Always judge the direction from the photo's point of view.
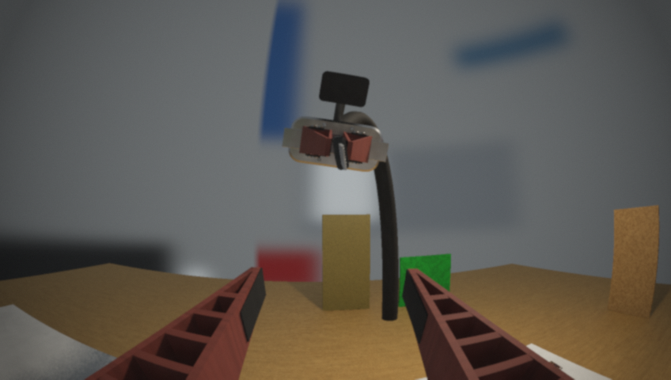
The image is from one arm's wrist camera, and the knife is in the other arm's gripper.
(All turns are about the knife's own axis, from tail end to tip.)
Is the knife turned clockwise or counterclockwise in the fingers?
Counterclockwise

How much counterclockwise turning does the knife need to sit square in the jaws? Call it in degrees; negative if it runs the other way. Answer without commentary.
-17
